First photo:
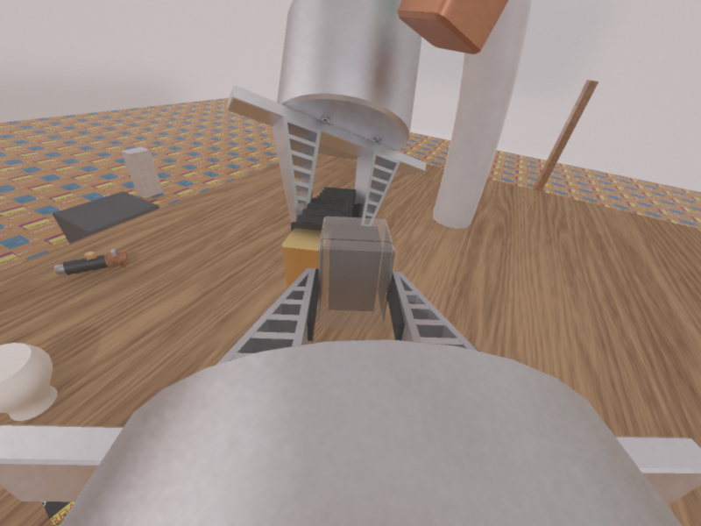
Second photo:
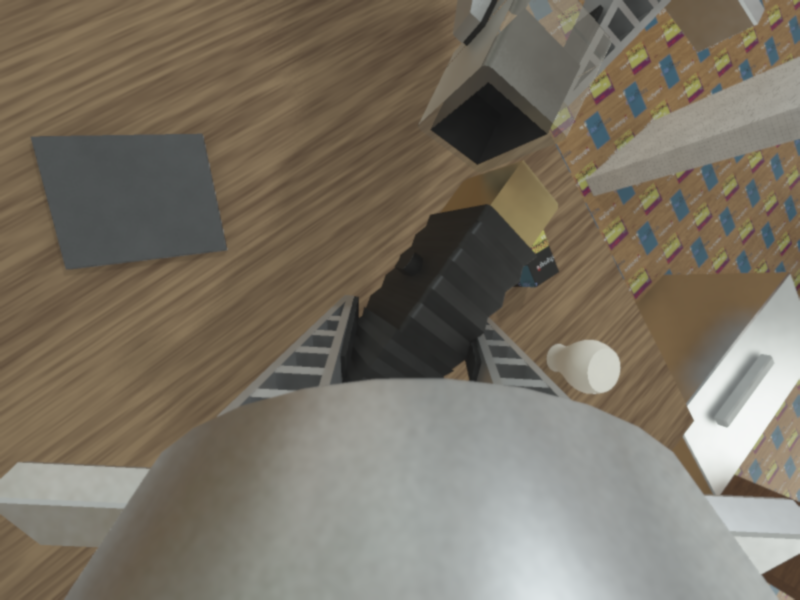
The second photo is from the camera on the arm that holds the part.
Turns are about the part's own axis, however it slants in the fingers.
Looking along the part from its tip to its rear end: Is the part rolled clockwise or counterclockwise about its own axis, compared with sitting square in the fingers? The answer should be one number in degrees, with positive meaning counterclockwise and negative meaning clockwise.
24
